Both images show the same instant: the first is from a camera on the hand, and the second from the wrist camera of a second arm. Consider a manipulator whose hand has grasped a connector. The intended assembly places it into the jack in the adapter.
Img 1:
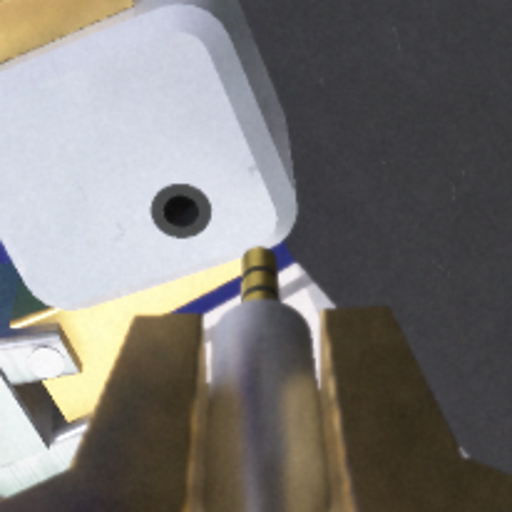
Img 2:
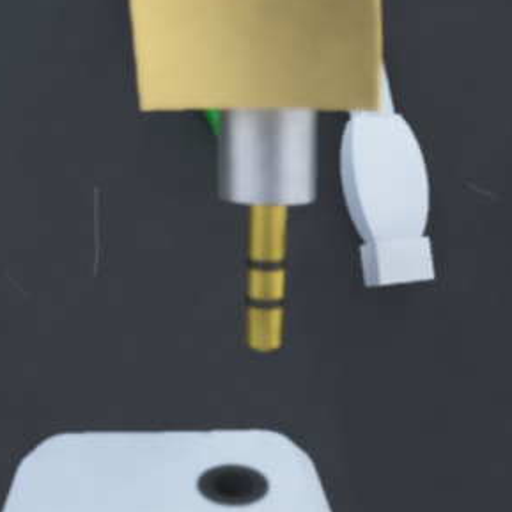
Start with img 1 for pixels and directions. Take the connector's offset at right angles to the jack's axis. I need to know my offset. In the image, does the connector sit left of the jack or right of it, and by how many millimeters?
Right of it, 8.3 mm
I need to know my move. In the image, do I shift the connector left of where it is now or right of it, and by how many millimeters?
Left of it, 8.3 mm
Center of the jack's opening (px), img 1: (181, 211)
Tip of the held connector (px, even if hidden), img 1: (259, 259)
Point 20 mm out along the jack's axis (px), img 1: (166, 312)
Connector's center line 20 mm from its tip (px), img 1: (263, 384)
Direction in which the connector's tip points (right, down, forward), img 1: [0.02, -0.30, 0.95]
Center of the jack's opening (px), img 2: (232, 484)
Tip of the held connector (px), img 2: (262, 346)
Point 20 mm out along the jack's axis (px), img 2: (241, 265)
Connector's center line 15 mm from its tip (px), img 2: (267, 185)
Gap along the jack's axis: 10.1 mm
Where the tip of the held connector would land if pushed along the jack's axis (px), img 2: (257, 440)
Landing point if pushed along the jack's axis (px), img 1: (257, 213)
